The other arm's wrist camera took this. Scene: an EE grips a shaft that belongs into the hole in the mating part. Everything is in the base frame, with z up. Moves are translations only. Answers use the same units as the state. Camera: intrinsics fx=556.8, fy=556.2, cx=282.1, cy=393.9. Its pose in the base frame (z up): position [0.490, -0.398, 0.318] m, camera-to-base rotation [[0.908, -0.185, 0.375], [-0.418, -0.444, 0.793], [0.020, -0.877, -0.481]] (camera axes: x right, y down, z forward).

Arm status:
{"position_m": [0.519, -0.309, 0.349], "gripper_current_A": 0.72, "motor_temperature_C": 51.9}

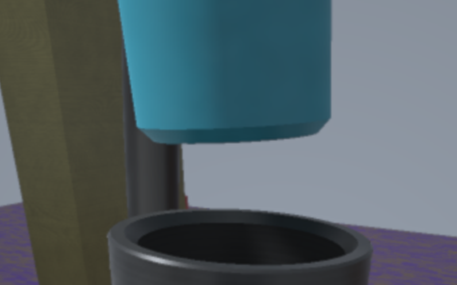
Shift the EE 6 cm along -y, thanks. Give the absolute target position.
[0.519, -0.369, 0.349]
